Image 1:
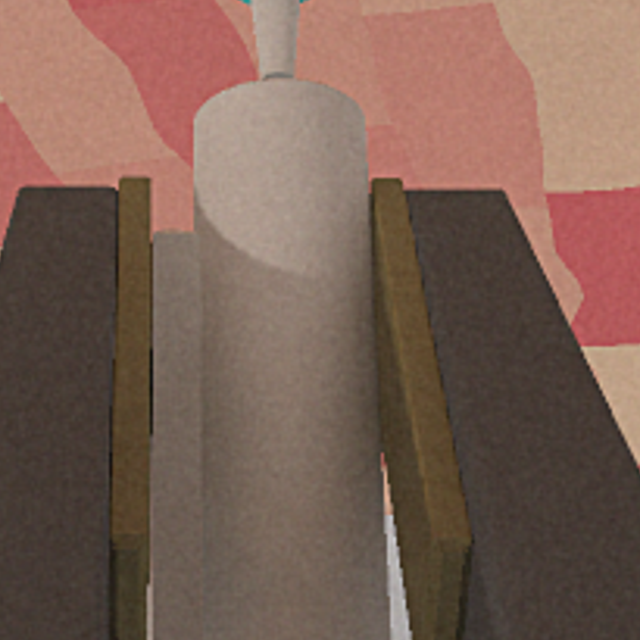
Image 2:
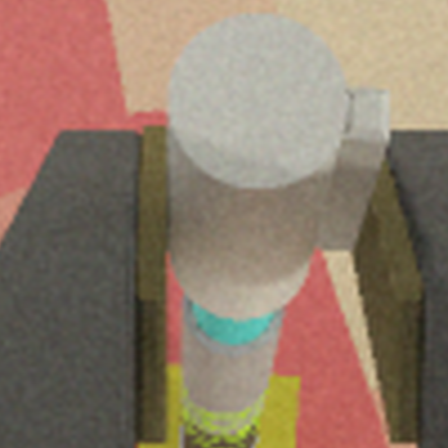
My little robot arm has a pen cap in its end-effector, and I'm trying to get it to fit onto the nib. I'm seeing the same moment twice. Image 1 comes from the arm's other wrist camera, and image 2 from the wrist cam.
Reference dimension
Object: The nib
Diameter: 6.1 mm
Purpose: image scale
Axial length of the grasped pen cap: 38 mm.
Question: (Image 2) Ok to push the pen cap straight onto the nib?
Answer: Yes. It's lined up and straight, so guide it straight on.
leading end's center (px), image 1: (278, 120)
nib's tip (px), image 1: (277, 80)
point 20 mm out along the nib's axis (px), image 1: (286, 412)
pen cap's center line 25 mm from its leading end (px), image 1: (290, 553)
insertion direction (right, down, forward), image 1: [0.01, -0.87, 0.49]
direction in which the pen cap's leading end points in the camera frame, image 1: [0.01, -0.87, 0.49]
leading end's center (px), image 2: (240, 248)
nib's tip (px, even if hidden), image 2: (239, 256)
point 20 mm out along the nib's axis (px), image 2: (247, 188)
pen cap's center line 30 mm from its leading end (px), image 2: (253, 136)
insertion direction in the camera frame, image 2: [0.00, 0.37, 0.93]
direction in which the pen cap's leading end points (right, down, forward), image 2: [0.00, 0.37, 0.93]
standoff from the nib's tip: 2.6 mm
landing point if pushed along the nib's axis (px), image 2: (239, 256)
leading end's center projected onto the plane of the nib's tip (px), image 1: (277, 80)
